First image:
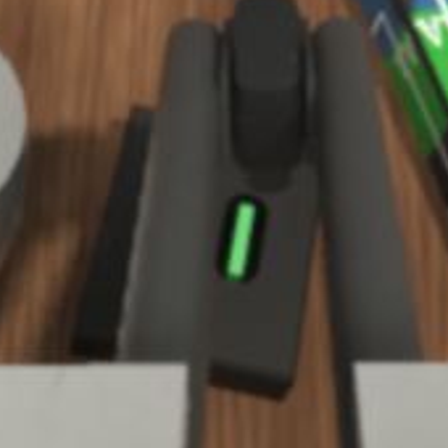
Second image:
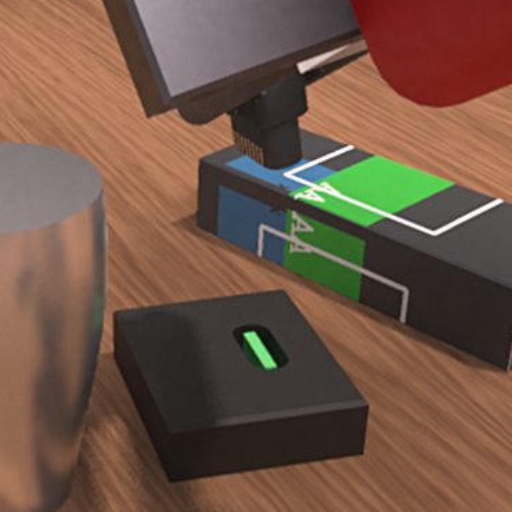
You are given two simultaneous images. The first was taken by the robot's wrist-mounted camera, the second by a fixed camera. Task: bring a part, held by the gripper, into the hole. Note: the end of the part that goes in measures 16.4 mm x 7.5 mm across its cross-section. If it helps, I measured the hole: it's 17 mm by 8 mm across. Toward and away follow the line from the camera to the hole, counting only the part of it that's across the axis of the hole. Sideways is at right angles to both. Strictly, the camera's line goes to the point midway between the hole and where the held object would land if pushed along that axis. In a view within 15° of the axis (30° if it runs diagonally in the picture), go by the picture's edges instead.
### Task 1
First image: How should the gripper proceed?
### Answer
Tilt the part's rear end 10° right, pivoting on its leading end. Twist it 10° clockwise, as seen from its rear end. Move the part 1.7 mm right and 4.8 mm away from the camera. Then slide it straight in.
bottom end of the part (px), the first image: (267, 143)
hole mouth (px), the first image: (242, 237)
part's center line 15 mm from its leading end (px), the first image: (267, 90)
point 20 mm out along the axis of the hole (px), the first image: (261, 190)
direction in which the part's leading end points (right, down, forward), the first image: [0.02, 0.61, 0.79]
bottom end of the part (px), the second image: (267, 151)
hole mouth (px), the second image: (260, 346)
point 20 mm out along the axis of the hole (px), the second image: (265, 258)
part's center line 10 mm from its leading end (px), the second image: (261, 101)
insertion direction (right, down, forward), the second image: [0.04, 0.87, 0.50]
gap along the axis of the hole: 44.5 mm
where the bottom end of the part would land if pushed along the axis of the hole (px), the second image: (255, 359)
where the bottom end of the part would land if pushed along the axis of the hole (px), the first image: (223, 257)
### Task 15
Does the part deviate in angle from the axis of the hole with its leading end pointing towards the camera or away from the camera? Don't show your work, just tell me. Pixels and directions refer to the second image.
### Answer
away
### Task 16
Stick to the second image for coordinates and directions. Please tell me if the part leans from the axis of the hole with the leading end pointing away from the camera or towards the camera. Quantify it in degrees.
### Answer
4° away
